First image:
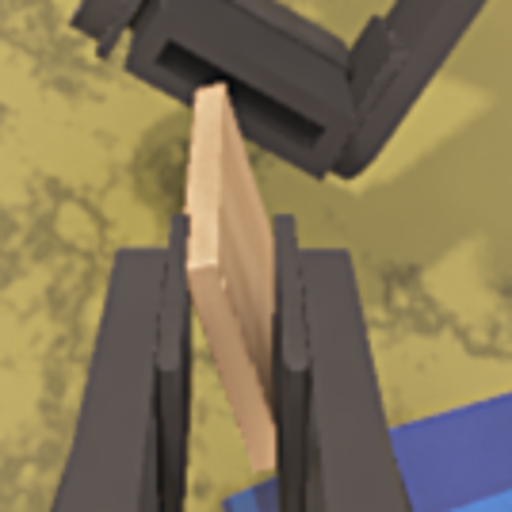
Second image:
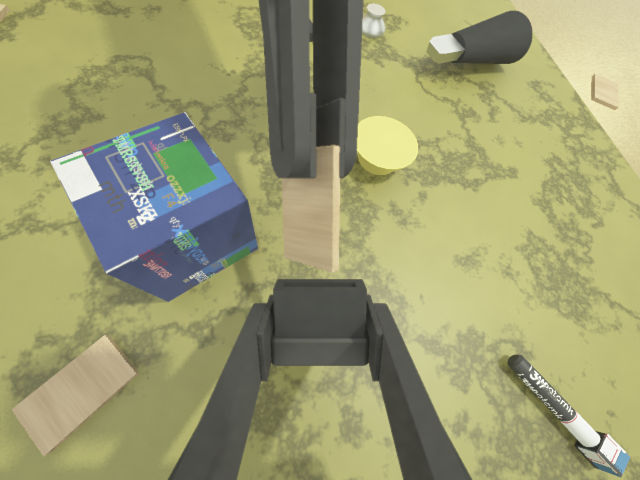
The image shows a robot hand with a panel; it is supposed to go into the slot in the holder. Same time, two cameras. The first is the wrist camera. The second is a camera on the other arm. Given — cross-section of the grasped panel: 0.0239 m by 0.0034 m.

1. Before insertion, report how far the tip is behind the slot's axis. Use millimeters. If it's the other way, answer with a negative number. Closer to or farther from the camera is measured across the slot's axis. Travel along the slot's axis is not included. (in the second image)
7
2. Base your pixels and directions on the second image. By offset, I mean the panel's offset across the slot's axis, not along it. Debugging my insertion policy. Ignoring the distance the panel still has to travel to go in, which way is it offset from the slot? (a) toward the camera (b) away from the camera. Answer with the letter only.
b
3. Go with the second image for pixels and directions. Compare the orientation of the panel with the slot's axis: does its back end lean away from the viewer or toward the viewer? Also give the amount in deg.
0°
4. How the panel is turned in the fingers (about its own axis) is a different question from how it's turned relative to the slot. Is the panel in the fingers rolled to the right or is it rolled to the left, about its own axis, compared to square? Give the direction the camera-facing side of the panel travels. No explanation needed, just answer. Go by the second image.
right
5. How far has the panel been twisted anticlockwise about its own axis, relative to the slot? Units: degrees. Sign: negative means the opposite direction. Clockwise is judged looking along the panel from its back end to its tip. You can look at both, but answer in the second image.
-42
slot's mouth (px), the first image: [241, 95]
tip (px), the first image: [236, 168]
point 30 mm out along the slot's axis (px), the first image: [241, 213]
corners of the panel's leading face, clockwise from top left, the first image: [197, 90], [223, 83], [274, 242], [249, 248]
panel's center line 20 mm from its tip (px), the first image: [236, 254]
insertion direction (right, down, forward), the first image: [0.00, -0.32, 0.95]
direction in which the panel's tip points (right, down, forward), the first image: [0.00, -0.32, 0.95]
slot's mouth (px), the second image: [319, 284]
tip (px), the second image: [309, 263]
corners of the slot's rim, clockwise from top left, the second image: [284, 282], [355, 282], [356, 287], [283, 287]
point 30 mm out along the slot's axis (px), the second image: [319, 195]
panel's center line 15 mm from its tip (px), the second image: [309, 222]
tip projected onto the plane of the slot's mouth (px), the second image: [309, 276]
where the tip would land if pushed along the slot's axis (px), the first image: [236, 150]
